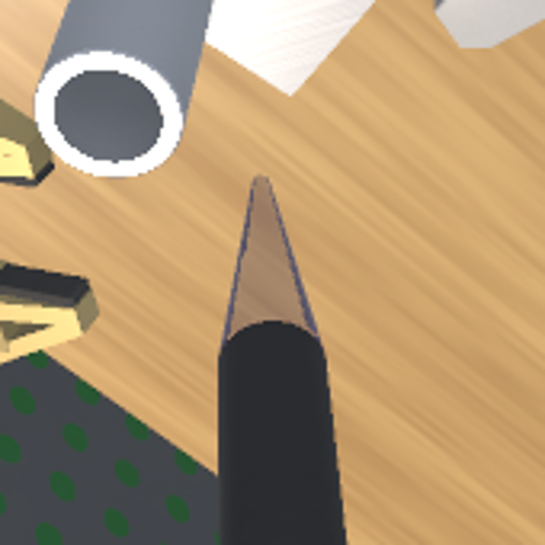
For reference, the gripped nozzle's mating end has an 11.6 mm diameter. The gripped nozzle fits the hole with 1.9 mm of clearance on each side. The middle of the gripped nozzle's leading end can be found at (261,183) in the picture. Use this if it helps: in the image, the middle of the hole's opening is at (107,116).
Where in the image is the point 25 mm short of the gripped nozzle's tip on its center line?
(266,277)
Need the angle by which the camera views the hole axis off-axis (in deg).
35
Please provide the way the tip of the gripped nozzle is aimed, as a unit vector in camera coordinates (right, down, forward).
[0.00, -0.49, 0.87]
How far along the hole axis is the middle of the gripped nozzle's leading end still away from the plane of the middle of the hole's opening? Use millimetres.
14.1 mm
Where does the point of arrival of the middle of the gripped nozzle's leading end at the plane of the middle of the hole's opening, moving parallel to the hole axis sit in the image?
(270,123)
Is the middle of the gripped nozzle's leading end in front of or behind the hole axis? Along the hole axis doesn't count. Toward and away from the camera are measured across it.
in front
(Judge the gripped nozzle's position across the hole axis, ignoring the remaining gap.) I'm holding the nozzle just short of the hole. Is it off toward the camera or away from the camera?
It's off toward the camera.
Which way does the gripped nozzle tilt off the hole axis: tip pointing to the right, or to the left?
left
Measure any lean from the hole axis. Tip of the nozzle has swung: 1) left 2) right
1
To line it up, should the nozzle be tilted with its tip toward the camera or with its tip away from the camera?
Tilt it 10° with its tip toward the camera.
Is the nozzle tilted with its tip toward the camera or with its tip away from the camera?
It's tilted 10° with its tip away from the camera.
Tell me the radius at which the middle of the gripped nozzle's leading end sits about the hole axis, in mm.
22.6
